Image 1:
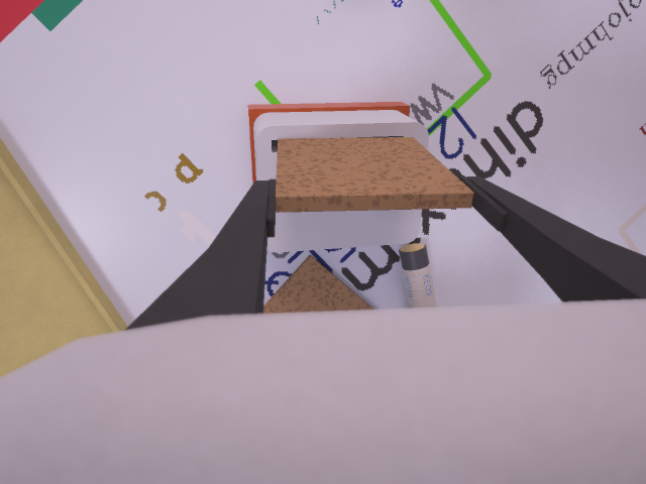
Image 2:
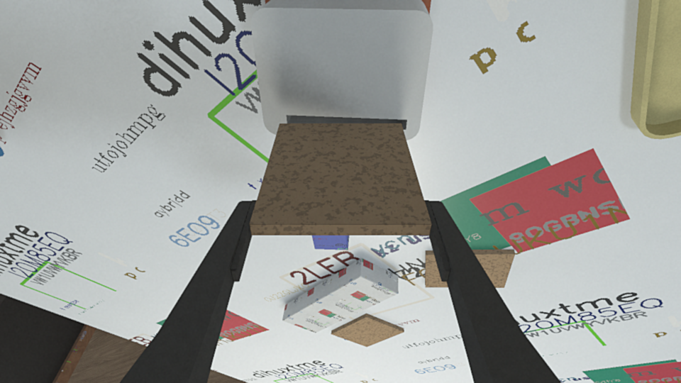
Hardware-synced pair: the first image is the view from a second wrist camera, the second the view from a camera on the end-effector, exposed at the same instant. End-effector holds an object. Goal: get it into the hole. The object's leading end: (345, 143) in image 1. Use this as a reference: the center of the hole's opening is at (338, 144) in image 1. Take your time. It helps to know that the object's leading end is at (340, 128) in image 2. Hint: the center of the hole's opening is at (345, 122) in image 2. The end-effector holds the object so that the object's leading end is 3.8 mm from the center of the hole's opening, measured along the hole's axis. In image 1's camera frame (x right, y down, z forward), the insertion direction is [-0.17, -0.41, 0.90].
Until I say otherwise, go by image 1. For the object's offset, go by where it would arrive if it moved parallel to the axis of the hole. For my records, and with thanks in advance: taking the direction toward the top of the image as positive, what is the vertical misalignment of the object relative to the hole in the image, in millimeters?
+1.0 mm
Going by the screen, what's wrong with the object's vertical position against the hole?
It's high
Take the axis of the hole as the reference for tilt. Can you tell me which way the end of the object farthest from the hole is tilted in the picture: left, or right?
Left
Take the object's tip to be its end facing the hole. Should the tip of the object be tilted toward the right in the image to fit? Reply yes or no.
no
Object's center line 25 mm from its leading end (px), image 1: (354, 159)
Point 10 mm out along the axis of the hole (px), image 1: (343, 149)
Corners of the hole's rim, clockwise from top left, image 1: (271, 140), (403, 135), (402, 147), (271, 152)
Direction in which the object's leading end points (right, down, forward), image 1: [-0.08, -0.42, 0.90]
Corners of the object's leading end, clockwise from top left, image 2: (279, 123), (401, 123), (400, 132), (280, 132)
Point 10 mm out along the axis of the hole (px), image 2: (344, 132)
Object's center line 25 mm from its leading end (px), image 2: (340, 156)
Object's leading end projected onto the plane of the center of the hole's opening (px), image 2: (341, 124)
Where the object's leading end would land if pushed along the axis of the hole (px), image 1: (344, 141)
